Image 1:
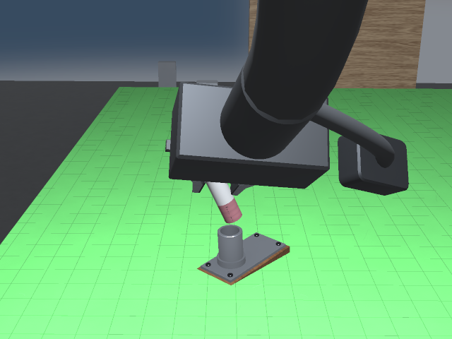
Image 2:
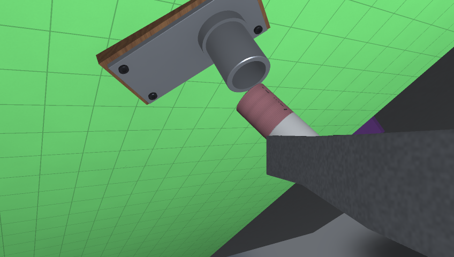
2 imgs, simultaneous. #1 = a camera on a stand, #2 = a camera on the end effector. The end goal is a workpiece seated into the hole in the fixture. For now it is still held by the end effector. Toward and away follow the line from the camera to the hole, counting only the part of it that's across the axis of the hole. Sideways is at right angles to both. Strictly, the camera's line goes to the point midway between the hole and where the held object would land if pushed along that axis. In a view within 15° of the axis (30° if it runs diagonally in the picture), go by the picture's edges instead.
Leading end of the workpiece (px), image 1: (233, 218)
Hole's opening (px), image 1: (229, 230)
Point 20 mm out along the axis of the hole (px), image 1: (228, 212)
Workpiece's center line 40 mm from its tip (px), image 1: (217, 184)
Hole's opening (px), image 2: (249, 75)
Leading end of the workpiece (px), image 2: (249, 97)
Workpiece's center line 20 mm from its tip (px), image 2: (278, 124)
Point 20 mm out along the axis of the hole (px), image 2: (267, 104)
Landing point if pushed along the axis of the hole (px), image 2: (239, 80)
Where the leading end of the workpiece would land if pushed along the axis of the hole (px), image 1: (234, 228)
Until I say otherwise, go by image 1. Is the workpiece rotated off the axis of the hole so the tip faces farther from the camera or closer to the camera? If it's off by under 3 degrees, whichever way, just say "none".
none
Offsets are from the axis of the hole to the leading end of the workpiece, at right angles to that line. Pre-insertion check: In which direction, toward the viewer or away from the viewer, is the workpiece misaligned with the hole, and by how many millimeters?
Away from the viewer, 4 mm
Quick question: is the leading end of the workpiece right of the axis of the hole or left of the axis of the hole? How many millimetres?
Right, 4 mm
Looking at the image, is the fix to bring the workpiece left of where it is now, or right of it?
The fix is to bring it left.
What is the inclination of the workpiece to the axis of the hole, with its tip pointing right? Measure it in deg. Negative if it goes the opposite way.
+21
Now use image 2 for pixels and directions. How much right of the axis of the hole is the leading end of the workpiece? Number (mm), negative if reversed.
-6
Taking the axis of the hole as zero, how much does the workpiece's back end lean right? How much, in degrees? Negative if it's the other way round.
+14
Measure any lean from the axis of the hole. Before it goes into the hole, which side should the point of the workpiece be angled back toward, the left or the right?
It should be angled back toward the right.
